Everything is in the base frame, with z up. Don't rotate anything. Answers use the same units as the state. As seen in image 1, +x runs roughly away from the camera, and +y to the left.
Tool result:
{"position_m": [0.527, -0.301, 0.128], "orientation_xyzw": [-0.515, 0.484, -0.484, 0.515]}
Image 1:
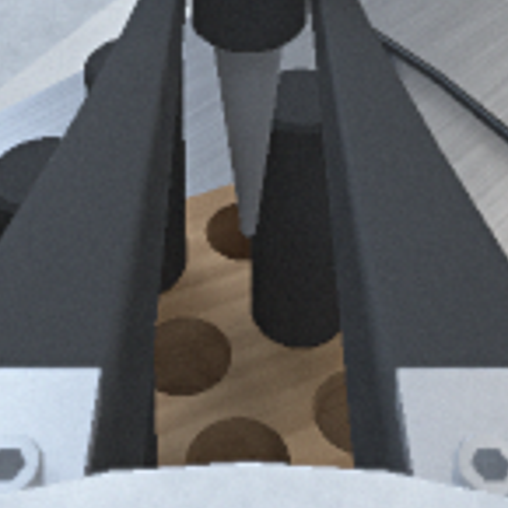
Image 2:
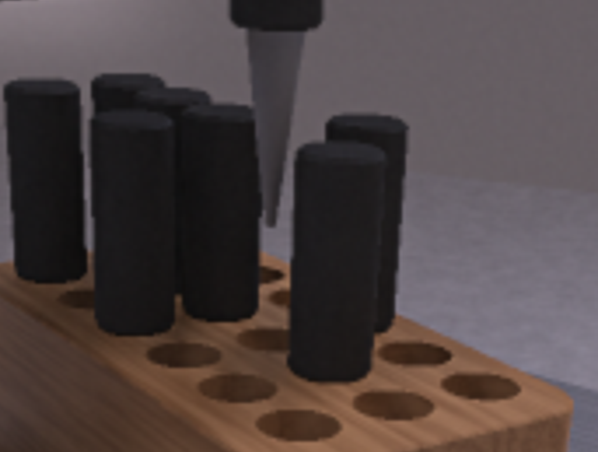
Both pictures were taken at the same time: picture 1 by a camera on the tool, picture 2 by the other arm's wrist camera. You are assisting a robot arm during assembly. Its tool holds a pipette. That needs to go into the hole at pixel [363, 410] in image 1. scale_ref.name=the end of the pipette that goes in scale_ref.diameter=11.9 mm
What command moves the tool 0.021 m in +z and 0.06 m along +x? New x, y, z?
[0.587, -0.301, 0.149]
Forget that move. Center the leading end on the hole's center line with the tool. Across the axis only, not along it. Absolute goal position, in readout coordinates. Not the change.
[0.520, -0.320, 0.128]
